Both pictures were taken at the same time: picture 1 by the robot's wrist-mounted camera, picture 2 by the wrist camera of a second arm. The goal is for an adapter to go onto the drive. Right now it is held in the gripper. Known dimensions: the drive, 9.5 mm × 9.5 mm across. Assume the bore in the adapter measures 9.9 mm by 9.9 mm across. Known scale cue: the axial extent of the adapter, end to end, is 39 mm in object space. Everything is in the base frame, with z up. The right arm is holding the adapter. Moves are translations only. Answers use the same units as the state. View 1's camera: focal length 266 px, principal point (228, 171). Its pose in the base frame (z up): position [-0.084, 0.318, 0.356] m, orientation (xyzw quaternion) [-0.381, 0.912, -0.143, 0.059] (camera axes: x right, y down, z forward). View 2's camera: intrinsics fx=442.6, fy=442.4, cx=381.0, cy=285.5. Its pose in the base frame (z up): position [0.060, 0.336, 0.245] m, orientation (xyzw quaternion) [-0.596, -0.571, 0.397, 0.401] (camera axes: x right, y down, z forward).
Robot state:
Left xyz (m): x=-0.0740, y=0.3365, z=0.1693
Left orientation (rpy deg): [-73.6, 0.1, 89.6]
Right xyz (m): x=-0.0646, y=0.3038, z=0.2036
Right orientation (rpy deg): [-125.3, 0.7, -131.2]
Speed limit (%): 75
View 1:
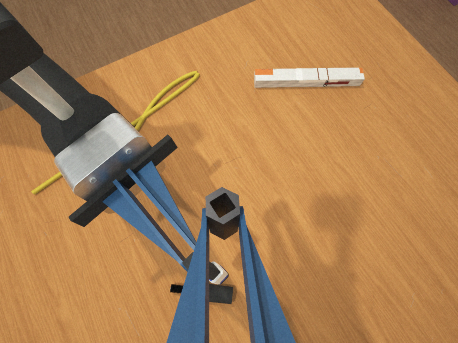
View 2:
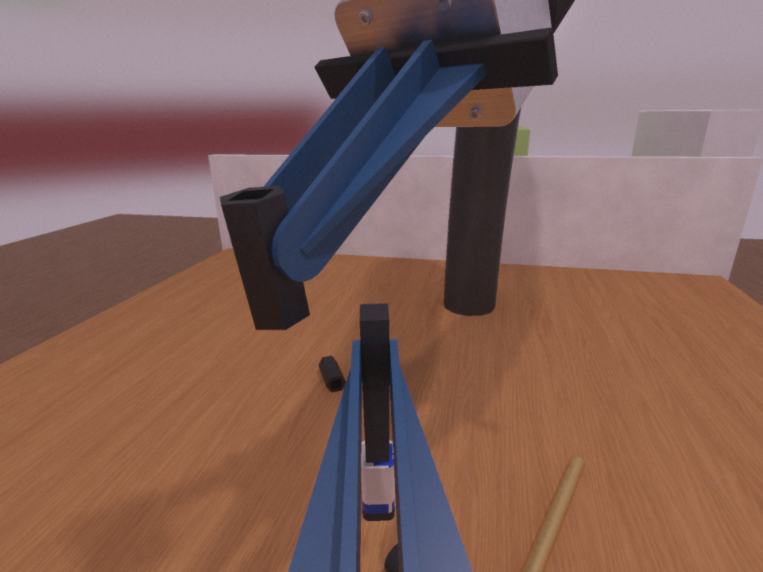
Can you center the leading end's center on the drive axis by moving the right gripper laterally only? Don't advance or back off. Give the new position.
x=-0.0674, y=0.3333, z=0.2041
